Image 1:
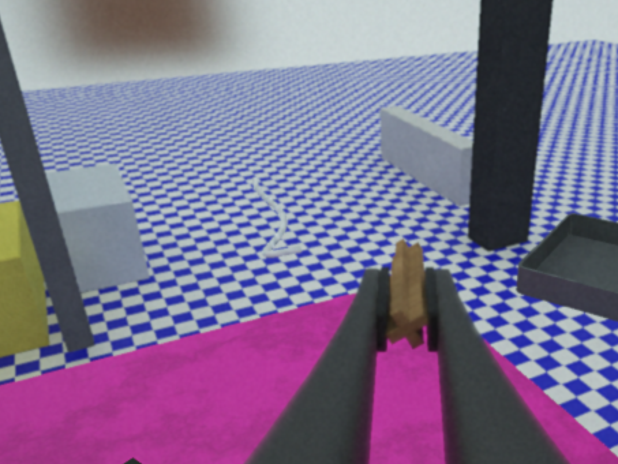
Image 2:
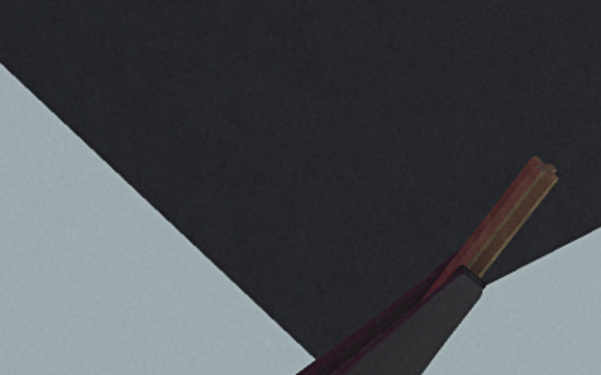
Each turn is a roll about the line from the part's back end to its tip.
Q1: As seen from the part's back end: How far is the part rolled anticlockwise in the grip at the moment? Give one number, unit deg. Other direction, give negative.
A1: +31.4

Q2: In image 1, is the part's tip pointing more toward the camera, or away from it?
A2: Away

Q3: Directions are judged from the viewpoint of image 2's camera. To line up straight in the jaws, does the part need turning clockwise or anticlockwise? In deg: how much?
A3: Anticlockwise, 31.4°

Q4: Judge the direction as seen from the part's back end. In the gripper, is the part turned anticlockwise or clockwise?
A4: Anticlockwise

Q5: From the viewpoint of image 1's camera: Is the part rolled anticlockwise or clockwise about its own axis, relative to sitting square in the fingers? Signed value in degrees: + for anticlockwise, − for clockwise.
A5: +31.4
